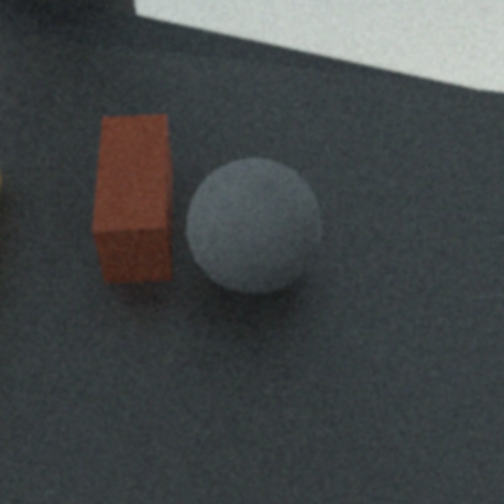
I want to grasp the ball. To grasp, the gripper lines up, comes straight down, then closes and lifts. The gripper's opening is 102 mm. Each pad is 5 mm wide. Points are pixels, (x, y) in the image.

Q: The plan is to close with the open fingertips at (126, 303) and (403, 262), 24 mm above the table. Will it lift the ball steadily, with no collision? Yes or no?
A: No
